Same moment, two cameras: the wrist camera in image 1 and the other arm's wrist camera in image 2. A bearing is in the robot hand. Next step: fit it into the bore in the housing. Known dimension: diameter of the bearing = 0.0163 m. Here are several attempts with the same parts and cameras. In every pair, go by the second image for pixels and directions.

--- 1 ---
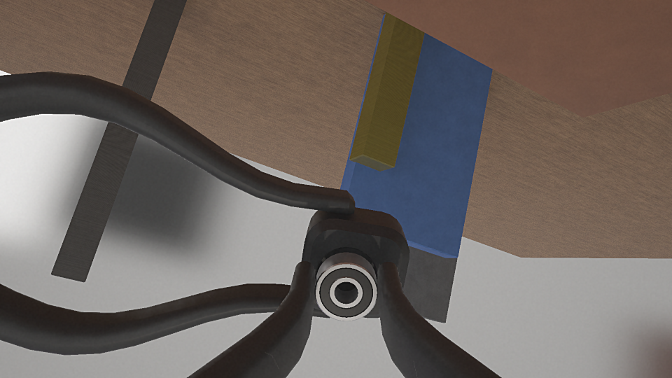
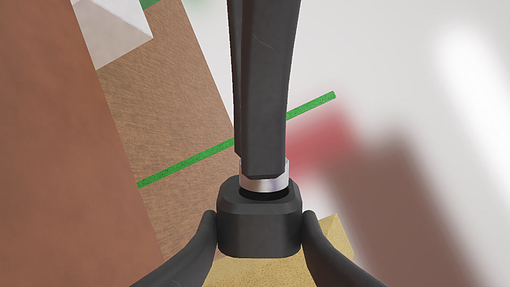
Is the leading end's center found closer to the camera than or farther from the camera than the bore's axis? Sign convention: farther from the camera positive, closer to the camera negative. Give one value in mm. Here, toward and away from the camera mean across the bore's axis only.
0.0

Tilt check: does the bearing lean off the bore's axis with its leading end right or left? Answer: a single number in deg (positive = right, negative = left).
0

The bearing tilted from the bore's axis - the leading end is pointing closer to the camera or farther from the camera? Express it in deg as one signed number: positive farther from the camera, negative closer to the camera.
0
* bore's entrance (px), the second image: [263, 189]
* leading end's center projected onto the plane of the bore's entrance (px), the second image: [263, 189]

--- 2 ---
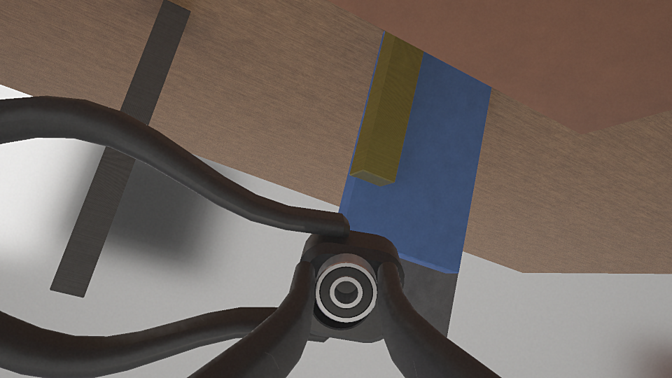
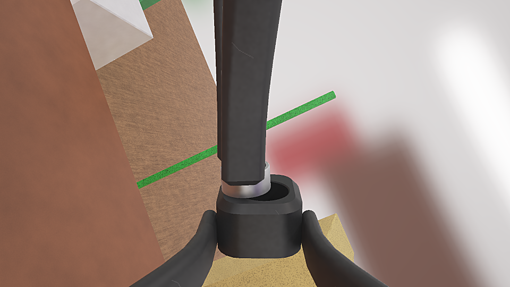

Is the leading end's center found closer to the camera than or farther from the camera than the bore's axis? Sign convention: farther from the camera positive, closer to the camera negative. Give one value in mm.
0.7

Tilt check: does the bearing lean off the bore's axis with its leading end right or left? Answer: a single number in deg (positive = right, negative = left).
3

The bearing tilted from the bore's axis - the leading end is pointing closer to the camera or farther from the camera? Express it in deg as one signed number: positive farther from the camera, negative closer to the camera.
1
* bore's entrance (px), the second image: [263, 189]
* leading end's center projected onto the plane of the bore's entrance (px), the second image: [246, 189]

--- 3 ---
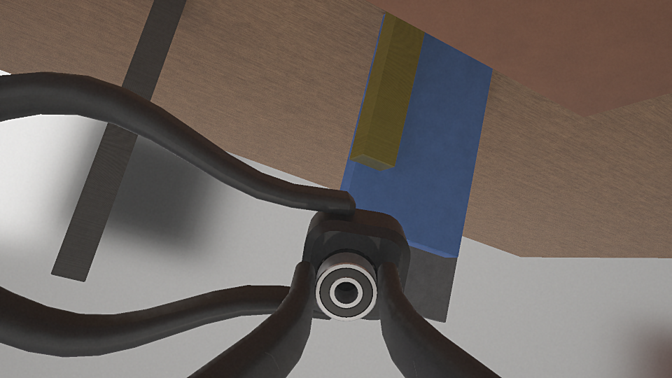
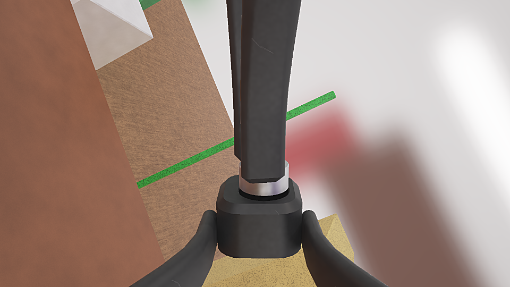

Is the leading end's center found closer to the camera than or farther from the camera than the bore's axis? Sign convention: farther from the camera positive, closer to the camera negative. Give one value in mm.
-0.1

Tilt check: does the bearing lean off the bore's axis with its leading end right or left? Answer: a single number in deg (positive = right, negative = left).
0

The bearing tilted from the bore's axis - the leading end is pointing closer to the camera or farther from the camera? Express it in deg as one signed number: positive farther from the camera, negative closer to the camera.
0
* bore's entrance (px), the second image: [263, 189]
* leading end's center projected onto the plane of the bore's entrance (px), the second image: [263, 190]

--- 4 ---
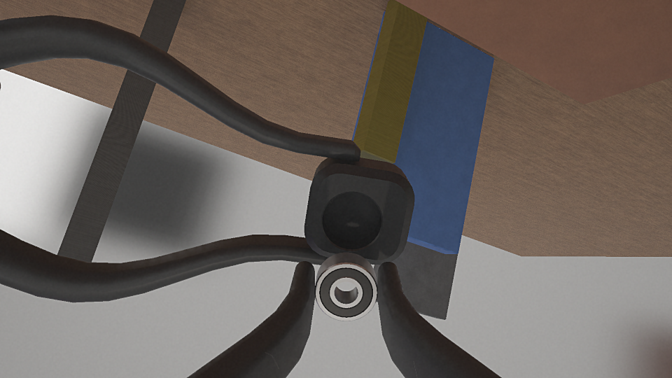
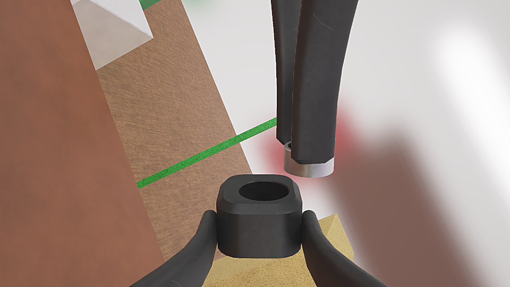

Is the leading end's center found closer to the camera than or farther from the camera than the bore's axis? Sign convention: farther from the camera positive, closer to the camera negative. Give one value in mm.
1.9

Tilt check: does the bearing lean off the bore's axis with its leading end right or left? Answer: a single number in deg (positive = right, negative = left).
0

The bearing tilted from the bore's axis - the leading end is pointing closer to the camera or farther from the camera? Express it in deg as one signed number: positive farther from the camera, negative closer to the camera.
0
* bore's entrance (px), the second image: [263, 189]
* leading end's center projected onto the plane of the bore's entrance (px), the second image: [307, 188]

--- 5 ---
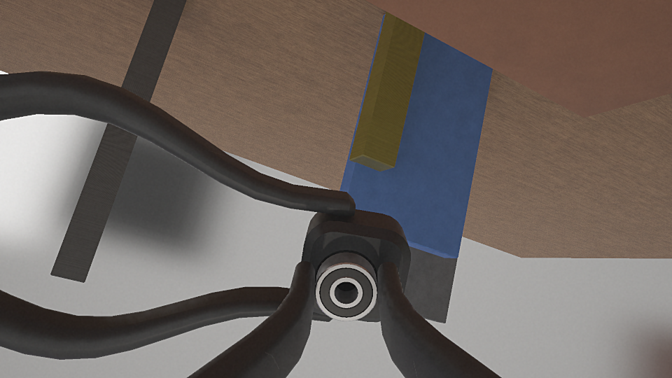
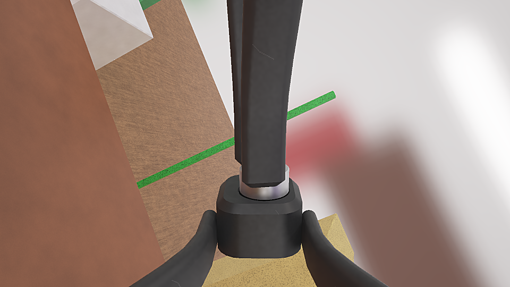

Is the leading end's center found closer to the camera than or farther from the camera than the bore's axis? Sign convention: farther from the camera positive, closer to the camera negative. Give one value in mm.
0.0

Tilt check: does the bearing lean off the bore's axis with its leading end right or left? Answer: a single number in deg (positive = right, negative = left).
0

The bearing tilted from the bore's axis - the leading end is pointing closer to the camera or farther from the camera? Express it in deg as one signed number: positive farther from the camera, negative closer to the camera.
0
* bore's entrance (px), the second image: [263, 189]
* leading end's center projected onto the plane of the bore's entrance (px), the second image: [264, 189]

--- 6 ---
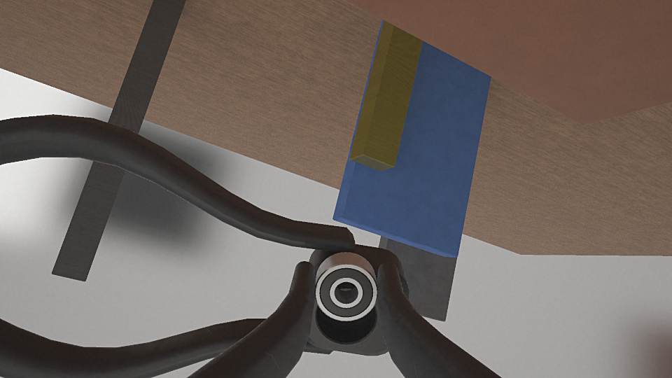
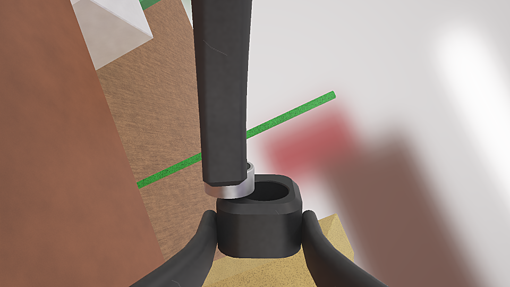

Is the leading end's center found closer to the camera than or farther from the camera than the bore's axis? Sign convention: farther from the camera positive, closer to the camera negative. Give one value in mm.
-1.6

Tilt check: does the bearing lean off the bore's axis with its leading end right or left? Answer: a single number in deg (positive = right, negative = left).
0

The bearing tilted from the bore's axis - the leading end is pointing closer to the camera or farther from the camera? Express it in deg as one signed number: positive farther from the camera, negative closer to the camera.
-1
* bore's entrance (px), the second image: [263, 189]
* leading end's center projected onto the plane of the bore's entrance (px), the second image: [229, 192]
